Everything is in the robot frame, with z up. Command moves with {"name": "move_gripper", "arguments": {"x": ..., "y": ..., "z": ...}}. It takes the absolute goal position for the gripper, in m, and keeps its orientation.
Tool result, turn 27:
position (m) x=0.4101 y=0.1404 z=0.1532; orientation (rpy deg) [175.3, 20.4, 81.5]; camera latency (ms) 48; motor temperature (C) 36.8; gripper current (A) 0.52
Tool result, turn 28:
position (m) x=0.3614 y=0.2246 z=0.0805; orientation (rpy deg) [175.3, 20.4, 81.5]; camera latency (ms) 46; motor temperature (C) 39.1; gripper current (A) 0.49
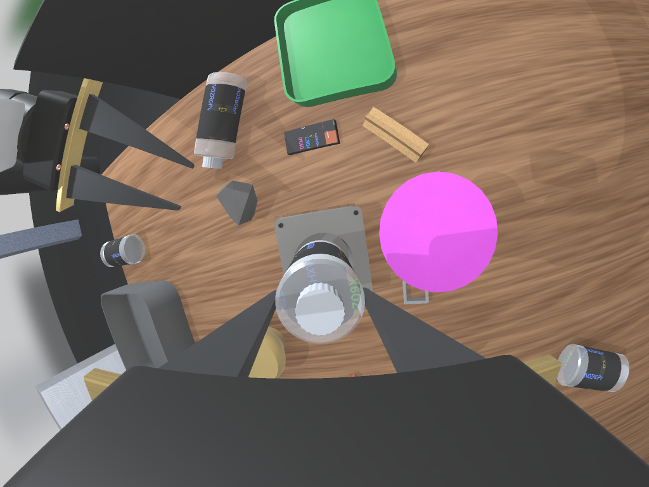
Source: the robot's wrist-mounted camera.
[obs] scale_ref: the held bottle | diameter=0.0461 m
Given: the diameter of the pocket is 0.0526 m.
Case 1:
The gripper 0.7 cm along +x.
{"name": "move_gripper", "arguments": {"x": 0.3684, "y": 0.2246, "z": 0.0805}}
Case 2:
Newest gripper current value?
0.49 A
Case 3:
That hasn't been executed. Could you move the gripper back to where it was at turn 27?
{"name": "move_gripper", "arguments": {"x": 0.4101, "y": 0.1404, "z": 0.1532}}
